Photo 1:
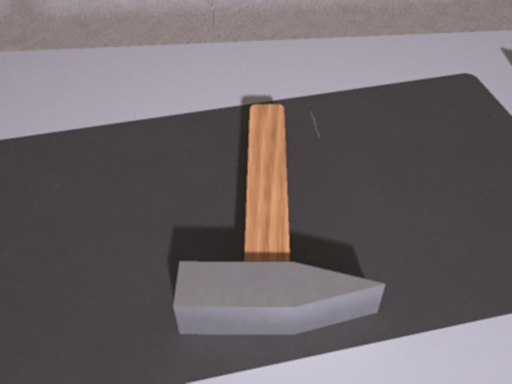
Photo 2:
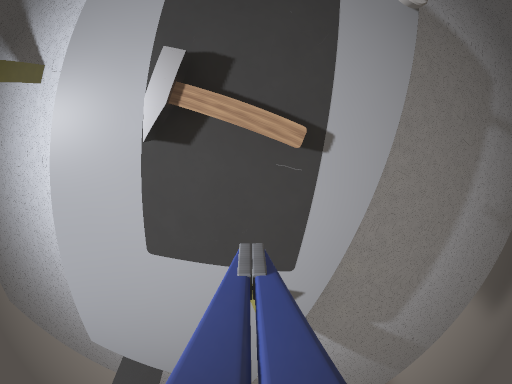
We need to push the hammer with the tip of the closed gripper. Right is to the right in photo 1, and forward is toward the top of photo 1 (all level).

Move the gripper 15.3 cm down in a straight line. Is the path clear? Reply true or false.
true
